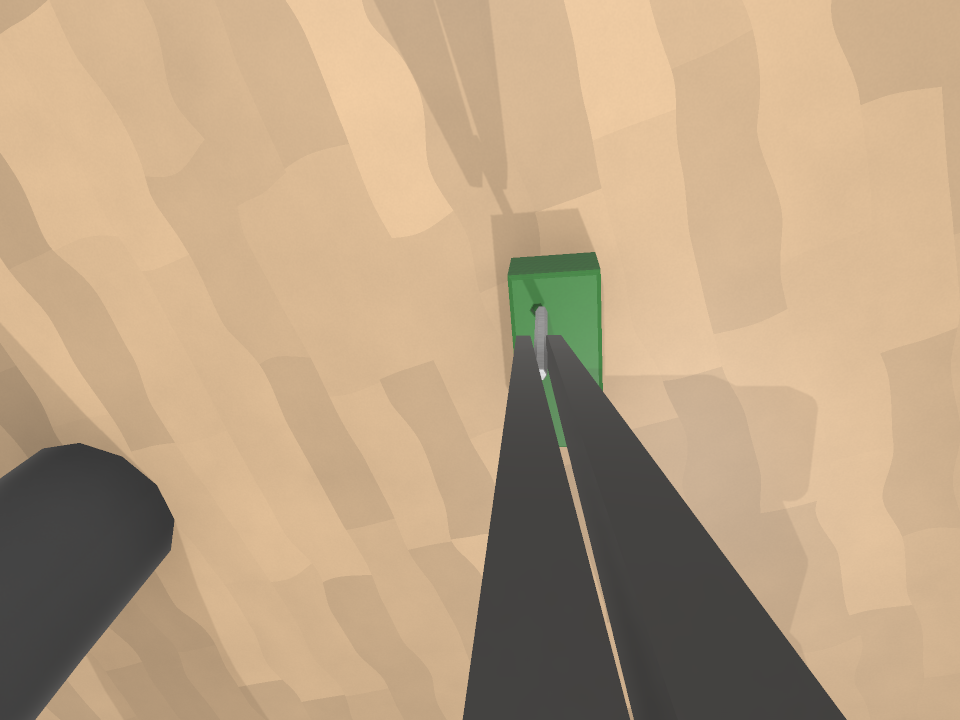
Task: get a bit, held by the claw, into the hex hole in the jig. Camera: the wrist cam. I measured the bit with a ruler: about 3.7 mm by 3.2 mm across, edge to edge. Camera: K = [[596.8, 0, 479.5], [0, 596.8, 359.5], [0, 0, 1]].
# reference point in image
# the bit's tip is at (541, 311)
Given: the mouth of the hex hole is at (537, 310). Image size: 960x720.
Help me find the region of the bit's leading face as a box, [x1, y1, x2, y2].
[536, 306, 546, 315]
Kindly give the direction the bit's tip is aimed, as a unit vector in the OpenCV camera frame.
[0.10, -0.40, 0.91]
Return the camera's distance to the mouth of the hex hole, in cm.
19.4 cm
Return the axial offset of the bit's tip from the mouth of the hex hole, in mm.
2.7
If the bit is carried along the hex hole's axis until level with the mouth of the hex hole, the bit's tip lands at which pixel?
(541, 308)
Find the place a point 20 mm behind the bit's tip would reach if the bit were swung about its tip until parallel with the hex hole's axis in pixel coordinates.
(540, 333)
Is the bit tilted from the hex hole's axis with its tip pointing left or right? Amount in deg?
0 deg
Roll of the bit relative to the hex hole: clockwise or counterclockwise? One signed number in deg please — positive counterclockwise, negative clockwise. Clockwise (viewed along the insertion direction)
-5
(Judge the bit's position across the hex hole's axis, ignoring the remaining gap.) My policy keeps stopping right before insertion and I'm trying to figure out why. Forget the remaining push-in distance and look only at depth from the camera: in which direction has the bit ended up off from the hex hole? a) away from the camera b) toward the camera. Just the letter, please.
b
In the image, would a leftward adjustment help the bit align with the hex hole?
Yes
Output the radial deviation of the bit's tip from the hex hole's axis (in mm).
1.4
